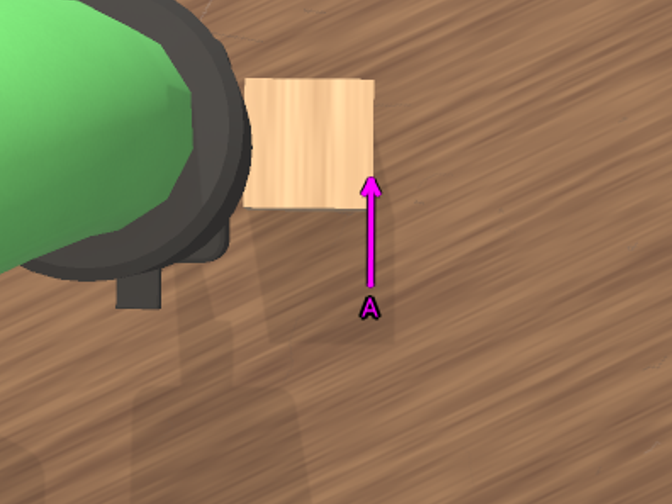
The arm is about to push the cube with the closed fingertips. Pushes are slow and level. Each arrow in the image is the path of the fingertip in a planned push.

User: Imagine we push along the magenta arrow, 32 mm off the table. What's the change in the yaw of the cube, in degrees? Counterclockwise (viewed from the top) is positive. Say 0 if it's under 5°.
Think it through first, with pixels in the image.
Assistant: The push goes from [370, 285] to [371, 180].
In the image, it goes mostly up.
The center of mass is at [308, 147].
The push's line passes right of the center of mass.
Pushing up, right of the center of mass, turns it counterclockwise.
Answer: 22
